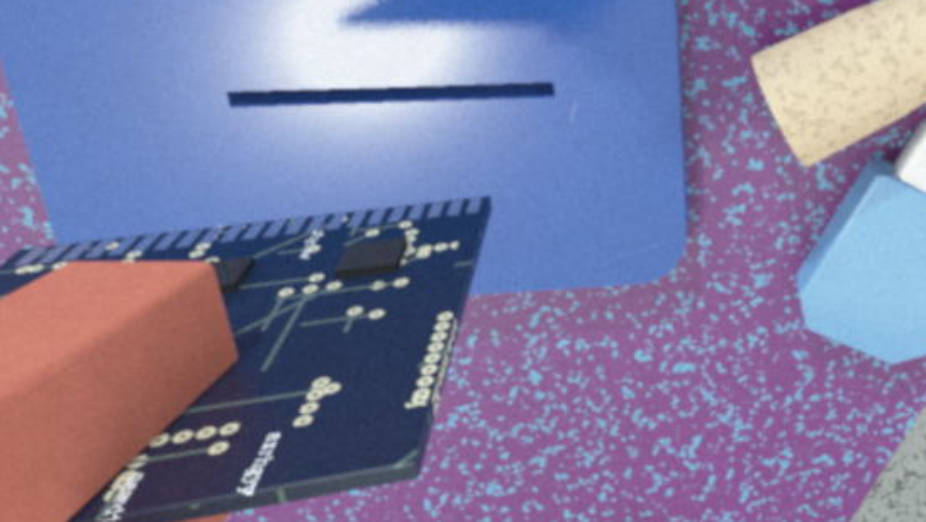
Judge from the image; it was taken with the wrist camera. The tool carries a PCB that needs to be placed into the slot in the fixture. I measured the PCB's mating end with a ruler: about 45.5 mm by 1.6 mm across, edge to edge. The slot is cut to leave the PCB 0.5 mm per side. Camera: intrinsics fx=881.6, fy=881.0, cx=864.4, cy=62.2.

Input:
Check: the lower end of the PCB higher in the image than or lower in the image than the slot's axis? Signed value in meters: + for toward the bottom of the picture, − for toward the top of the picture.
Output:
0.000
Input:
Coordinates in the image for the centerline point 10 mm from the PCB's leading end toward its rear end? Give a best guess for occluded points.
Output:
[235, 274]
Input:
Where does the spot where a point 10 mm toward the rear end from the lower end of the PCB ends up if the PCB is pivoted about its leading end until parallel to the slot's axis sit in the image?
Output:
[222, 276]
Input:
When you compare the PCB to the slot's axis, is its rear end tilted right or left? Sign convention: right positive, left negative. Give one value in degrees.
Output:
+6.4
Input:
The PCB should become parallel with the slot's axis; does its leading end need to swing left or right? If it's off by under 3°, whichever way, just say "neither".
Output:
right
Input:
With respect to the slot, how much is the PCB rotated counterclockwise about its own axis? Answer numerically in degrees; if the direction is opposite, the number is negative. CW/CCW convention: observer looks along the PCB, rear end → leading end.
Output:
+1.3
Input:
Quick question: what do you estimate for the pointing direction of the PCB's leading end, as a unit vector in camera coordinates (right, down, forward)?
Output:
[-0.26, -0.31, 0.91]
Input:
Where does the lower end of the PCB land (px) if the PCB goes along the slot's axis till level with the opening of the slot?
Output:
[395, 97]
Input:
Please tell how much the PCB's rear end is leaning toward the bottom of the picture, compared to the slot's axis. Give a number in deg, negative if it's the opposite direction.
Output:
-0.2
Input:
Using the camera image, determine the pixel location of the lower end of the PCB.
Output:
[270, 226]
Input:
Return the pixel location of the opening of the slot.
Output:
[395, 94]
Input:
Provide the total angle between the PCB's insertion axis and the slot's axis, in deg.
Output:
6.4°
